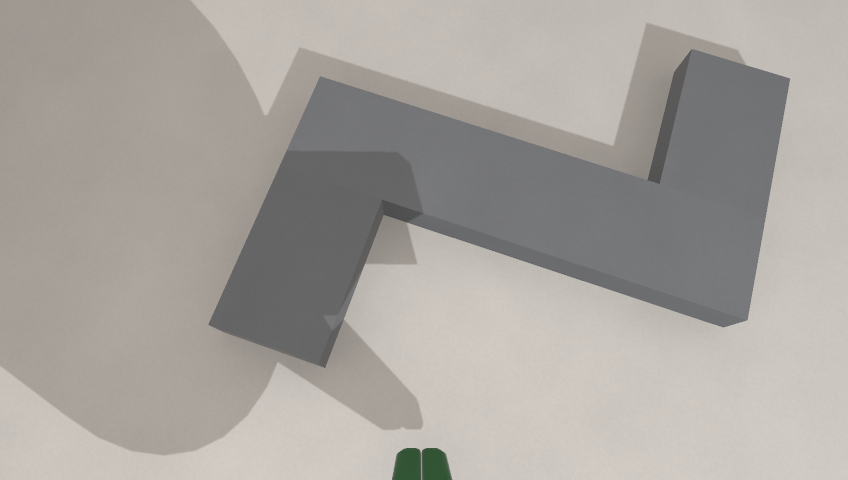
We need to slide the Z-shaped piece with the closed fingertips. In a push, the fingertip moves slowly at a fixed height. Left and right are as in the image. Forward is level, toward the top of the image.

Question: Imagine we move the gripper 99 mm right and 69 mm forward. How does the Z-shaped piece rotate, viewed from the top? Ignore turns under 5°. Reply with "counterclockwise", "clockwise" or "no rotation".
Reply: counterclockwise
